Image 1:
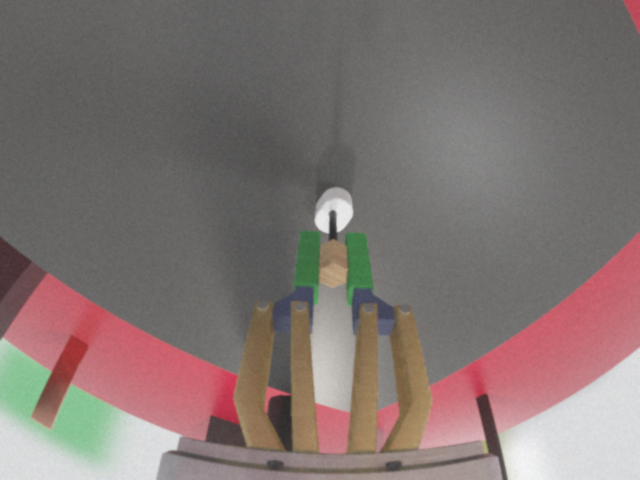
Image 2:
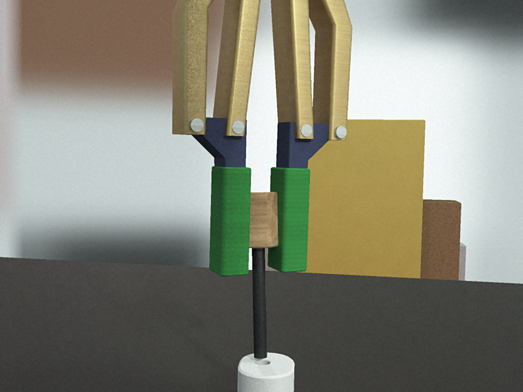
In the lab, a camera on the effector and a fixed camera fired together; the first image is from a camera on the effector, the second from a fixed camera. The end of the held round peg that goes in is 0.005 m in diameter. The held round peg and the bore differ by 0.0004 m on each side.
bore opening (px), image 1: (332, 214)
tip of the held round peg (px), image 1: (332, 213)
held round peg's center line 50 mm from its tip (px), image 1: (333, 261)
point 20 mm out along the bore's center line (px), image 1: (333, 232)
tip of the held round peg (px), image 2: (260, 357)
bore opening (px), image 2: (262, 362)
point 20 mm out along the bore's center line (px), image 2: (263, 309)
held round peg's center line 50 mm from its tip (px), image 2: (257, 224)
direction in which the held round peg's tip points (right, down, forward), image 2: [0.02, 1.00, -0.01]
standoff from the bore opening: 0.0015 m
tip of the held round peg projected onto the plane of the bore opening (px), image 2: (260, 360)
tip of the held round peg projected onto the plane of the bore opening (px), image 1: (332, 212)

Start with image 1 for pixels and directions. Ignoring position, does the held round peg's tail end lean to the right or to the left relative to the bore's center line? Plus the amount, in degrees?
0°

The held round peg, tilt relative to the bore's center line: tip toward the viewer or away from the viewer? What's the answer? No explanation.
away

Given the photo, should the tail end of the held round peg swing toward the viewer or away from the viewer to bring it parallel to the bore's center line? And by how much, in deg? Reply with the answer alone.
away, 4°

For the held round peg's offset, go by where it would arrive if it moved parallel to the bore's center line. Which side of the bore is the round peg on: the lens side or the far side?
the lens side

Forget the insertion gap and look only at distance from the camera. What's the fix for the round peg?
Move it away from the camera.
